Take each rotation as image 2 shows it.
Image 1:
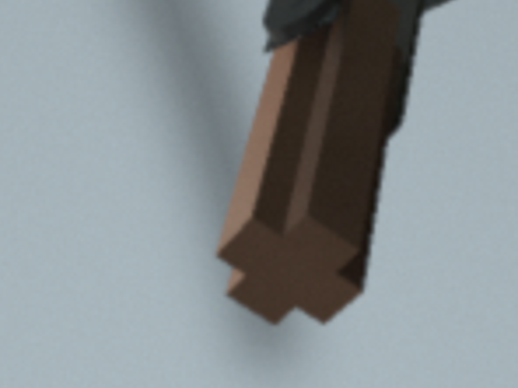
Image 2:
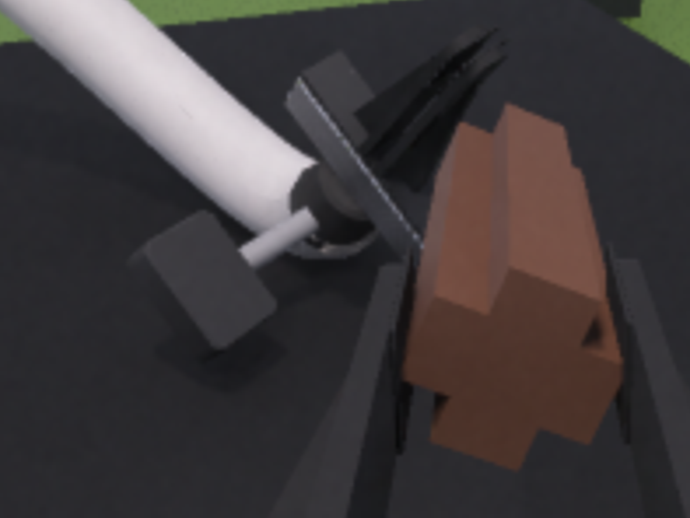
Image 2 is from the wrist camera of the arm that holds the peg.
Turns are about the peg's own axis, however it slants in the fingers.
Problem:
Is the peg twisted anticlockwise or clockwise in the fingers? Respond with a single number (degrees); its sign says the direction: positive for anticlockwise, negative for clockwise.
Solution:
-24
